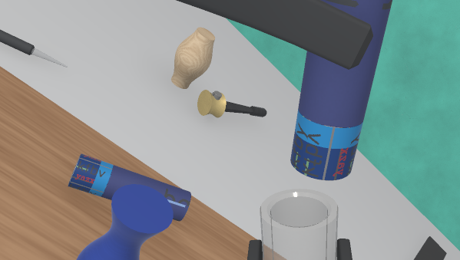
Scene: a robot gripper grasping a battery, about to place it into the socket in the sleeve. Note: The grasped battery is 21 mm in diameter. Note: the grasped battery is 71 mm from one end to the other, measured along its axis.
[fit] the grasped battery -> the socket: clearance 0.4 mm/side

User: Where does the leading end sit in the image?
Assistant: x=320, y=164

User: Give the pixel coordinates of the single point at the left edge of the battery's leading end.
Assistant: x=290, y=160

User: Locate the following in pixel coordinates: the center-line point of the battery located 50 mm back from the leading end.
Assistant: x=351, y=10

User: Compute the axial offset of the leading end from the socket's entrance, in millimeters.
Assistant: 21.6 mm

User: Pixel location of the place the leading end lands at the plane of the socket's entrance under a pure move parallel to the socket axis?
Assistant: x=320, y=217

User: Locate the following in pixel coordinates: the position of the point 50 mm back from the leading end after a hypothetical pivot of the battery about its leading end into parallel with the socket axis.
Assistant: x=323, y=6

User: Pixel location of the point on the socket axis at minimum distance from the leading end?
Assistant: x=298, y=156

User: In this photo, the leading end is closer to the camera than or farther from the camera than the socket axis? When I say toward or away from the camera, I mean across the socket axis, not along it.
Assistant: Closer

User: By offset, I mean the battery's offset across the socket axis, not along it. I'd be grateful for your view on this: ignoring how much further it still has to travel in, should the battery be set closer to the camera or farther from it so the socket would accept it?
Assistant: farther

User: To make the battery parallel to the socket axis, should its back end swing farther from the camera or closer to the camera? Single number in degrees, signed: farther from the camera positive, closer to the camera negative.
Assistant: 3

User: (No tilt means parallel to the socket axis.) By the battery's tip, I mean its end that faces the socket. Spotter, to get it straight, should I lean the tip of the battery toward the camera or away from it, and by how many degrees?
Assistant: Toward the camera, 3°

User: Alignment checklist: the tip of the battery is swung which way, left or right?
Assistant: left

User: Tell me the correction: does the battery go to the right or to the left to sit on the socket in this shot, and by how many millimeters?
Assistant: To the left, 7.8 millimeters

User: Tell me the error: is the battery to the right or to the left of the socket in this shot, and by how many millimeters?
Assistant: To the right, 7.8 millimeters
